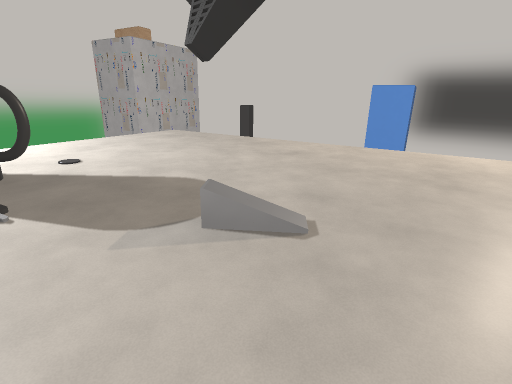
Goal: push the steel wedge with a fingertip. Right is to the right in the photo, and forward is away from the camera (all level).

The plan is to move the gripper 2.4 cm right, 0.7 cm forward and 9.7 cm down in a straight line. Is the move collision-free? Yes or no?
Yes
